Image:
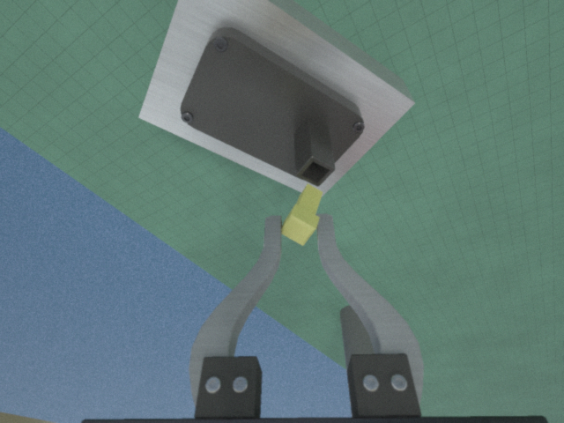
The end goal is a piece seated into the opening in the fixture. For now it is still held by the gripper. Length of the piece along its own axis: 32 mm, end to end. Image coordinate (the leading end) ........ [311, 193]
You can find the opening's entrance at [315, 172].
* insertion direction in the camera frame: [0.00, -0.73, 0.68]
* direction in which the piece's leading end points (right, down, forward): [0.27, -0.58, 0.77]
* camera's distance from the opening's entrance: 16.1 cm
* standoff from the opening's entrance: 1.7 mm
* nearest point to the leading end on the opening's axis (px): [315, 175]
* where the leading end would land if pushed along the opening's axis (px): [311, 190]

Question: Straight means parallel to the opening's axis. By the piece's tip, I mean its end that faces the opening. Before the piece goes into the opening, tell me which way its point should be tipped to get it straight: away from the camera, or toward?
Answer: Toward

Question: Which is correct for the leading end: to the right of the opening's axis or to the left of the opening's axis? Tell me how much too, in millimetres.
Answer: 2.8 mm left

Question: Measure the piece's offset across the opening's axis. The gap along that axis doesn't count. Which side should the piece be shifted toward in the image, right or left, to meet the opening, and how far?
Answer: Right, 2.8 mm

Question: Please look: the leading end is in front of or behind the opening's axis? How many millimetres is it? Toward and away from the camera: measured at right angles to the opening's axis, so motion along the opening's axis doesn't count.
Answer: 11.7 mm behind

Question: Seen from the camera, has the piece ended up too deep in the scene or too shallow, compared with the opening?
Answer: Too deep

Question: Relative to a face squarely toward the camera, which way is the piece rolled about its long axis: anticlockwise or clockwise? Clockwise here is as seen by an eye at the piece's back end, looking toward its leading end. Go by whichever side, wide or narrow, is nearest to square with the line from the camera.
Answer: clockwise

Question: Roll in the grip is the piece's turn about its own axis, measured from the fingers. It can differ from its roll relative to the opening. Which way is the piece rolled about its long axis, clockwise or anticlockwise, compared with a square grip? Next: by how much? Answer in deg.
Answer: 29° clockwise
